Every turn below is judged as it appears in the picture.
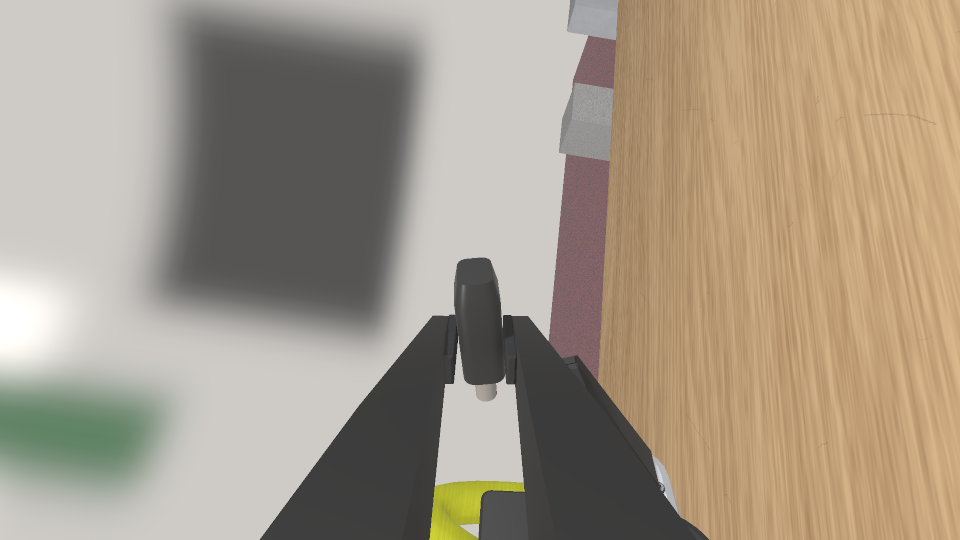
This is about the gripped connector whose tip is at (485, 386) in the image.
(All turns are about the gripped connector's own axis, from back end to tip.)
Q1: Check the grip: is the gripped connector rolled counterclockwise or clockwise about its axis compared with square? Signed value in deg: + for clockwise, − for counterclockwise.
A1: -3
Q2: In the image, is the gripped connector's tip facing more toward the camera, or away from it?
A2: away
